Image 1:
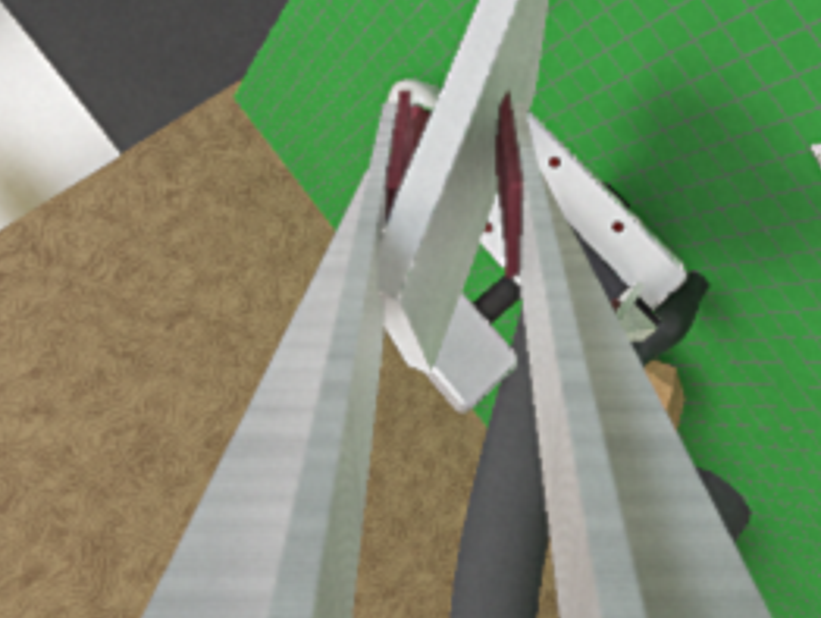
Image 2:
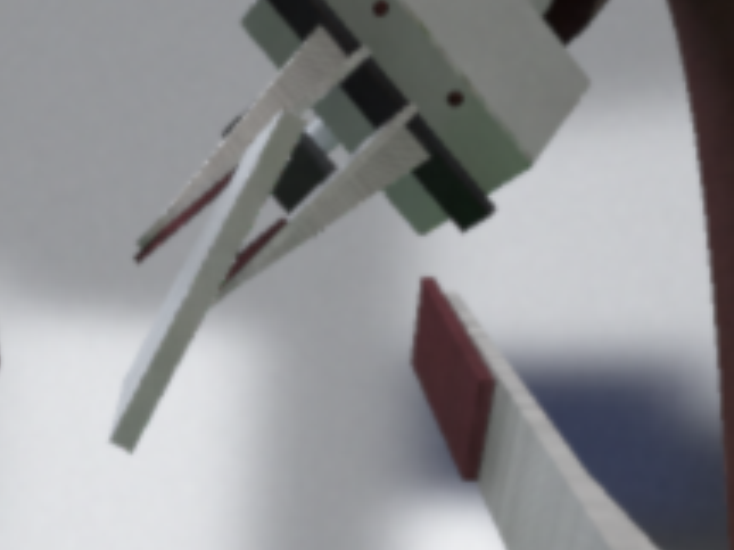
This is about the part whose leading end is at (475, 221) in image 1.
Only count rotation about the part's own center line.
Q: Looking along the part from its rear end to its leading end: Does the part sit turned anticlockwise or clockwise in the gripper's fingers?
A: clockwise

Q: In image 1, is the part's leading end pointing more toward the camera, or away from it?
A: away

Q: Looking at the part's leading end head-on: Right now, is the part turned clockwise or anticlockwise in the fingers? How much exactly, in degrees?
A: anticlockwise, 21°

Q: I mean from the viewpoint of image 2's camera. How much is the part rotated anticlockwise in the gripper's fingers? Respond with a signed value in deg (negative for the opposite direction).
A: 21
